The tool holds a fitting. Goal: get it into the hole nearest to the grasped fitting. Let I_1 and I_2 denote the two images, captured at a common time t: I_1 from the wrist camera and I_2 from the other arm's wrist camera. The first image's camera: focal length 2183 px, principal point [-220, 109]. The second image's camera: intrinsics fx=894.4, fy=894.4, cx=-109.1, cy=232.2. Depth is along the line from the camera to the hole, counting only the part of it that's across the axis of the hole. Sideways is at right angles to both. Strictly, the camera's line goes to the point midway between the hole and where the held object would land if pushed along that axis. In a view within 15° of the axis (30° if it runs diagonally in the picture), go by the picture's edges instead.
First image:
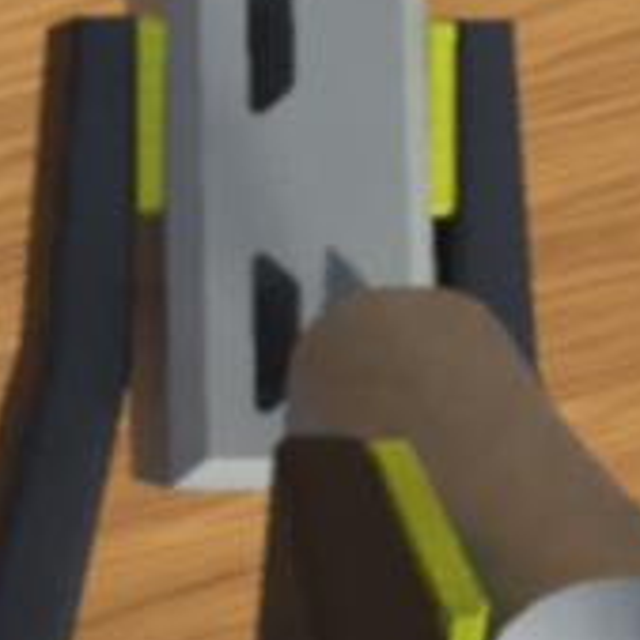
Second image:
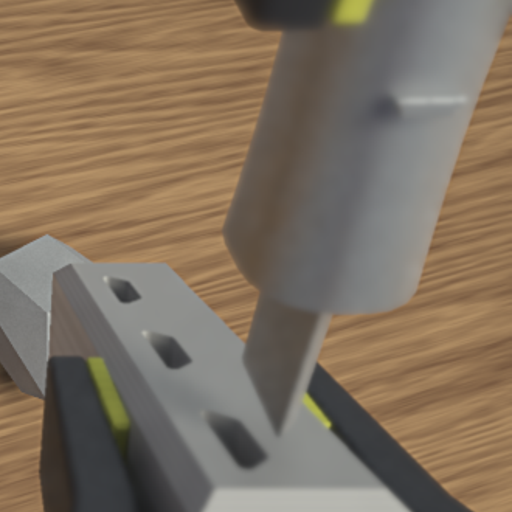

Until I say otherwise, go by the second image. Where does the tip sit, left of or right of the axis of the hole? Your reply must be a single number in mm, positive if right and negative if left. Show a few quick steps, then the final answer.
Tip at [270, 397], hole at [235, 438]
Gap along the axis ≈ 3.5 mm
Pushed straight in, it lands at [265, 431]
Its miss has a component of 29.0 px right
Scale that way ≈ 11.63 px/mm
Offset = 29.0 / 11.63 = 2.5 mm
Answer: 2.5
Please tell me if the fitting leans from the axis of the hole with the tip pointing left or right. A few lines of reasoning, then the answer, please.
Tip at [270, 397]
30 mm back along its center line: [359, 112]
If it were straight, that would be at [310, 71]
The difference has a component of 48.7 px right
At about 14.05 px/mm, that's 48.7 / 14.05 = 3.5 mm
Its back end leans asin(3.5 / 30) = 7° that way, so its tip points left
Answer: Left
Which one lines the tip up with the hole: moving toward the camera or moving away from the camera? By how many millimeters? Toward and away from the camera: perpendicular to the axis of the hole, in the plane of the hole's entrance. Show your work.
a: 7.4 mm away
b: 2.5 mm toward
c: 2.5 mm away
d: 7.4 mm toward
The second image: tip at [270, 397], hole at [235, 438]
The first image: tip at [337, 313], hole at [277, 333]
Let g be the gap along the axis, d the offset away from the second image's camera, and s the offset to the right in the second image
s ≈ 2.5 mm
In the second image it looks 4.2 mm out along the axis: 0.89 g + 0.45 d - 0.01 s = 4.2
In the first image it looks -0.9 mm across the axis (down is positive): -0.86 d + 0.5 s = -0.9
Solving: g = 3.5 mm, d = 2.5 mm
Answer: b
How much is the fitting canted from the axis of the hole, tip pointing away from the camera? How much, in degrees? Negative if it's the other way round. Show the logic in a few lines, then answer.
If it were straight, the fitting would be seen about 66° from end-on
It's seen about 47° from end-on
Its back end leans 66 - 47 = 19° toward the camera, so its tip points away from the camera
Answer: 19
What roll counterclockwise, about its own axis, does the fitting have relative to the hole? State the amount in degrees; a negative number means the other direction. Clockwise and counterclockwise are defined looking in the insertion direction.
0
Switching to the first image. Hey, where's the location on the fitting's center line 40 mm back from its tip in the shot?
[514, 569]
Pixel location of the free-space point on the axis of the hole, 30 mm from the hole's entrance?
[402, 320]
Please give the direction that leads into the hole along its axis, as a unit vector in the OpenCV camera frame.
[-0.01, 0.13, 0.99]
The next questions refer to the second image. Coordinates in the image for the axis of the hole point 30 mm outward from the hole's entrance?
[272, 115]
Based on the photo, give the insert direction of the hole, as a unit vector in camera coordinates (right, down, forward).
[0.00, 0.96, 0.27]
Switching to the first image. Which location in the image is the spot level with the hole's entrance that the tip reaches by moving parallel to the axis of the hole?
[324, 314]
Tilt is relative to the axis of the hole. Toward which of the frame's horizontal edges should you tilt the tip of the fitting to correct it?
Toward the bottom edge
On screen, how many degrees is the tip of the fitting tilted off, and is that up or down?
21°, up
